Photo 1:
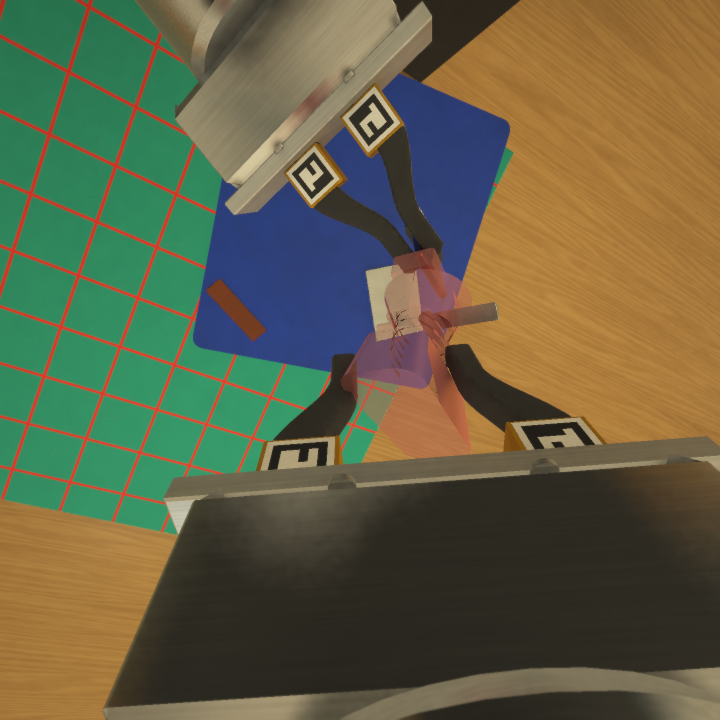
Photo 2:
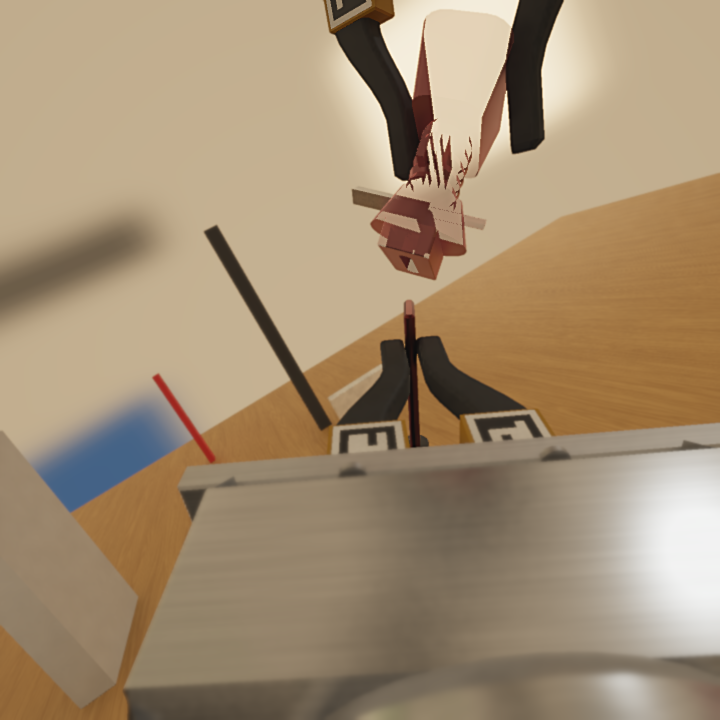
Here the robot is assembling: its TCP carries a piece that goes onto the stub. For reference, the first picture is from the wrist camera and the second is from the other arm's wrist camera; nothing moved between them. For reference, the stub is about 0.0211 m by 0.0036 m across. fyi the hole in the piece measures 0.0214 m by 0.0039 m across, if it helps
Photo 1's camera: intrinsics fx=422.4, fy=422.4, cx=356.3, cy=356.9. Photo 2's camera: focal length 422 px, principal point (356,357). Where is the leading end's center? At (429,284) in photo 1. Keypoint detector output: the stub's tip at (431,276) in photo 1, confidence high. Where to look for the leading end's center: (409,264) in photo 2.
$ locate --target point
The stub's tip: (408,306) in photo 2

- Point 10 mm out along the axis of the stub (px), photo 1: (433,285)
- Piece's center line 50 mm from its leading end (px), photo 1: (413,407)
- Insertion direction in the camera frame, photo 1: [0.09, -0.47, 0.88]
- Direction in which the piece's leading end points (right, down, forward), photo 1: [0.19, -0.82, 0.55]
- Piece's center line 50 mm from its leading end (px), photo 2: (461,101)
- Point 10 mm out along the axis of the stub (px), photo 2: (407,275)
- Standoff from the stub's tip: 13.5 mm
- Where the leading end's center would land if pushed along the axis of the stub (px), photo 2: (411,307)
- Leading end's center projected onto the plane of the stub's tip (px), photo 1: (427,273)
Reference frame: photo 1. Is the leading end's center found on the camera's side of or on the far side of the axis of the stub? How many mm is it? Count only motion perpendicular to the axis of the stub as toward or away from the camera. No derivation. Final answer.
Camera's side, 1.7 mm
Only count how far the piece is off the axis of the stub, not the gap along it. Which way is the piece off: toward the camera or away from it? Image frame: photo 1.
Toward the camera, 1.7 mm.
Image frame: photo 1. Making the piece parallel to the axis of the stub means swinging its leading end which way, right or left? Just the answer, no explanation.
Left
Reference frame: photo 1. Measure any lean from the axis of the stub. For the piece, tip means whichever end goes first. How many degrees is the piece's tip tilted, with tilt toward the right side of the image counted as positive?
13°
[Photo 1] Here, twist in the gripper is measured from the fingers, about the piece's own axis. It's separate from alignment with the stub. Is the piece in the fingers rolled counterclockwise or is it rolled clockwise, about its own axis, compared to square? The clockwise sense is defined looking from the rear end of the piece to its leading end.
Counterclockwise
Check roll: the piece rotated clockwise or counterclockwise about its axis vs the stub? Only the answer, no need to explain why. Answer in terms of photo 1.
Clockwise
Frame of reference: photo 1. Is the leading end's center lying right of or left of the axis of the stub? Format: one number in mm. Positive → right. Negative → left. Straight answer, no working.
-1.3
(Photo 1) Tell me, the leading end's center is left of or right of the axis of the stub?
Left
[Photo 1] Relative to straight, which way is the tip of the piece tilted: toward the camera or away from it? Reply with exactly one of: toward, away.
toward
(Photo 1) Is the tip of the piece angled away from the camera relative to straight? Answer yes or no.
no
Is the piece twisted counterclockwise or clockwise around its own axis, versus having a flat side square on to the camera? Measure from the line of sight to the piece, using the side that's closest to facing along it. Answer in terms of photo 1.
Counterclockwise
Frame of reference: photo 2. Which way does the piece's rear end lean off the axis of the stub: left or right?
Right
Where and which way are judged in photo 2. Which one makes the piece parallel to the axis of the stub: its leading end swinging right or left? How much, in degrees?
Right, 21°
